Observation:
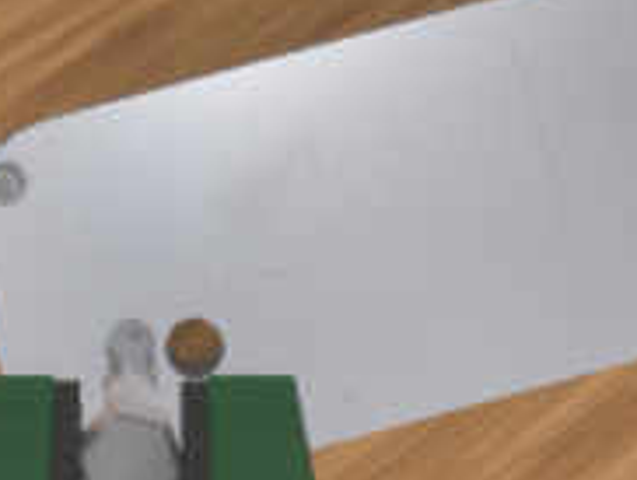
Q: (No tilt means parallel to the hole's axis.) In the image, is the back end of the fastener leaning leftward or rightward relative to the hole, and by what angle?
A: Rightward, 2°
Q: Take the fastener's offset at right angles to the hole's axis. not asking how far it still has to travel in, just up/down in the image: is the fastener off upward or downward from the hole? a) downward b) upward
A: b
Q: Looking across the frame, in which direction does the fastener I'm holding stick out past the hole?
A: To the left.
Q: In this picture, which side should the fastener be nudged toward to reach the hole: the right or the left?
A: It should be nudged toward the right.
